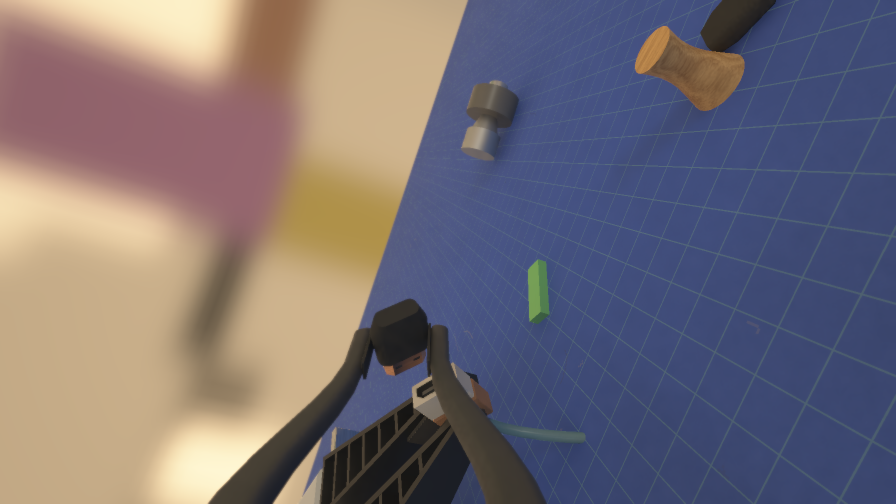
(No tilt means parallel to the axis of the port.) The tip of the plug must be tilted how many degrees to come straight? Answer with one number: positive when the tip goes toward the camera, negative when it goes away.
+29°

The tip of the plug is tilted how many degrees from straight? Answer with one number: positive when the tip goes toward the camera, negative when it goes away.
-29°

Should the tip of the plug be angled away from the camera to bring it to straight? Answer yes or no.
no

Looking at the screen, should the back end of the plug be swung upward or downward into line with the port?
downward

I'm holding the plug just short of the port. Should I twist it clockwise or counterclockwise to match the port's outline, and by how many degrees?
Clockwise, 16 degrees.
